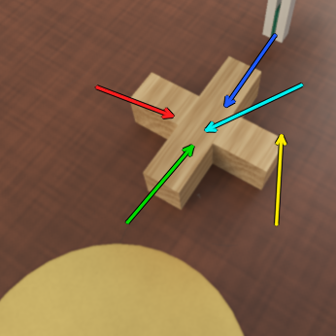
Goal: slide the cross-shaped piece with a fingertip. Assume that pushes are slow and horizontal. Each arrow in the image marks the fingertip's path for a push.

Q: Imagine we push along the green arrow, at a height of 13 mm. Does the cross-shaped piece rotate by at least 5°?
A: No
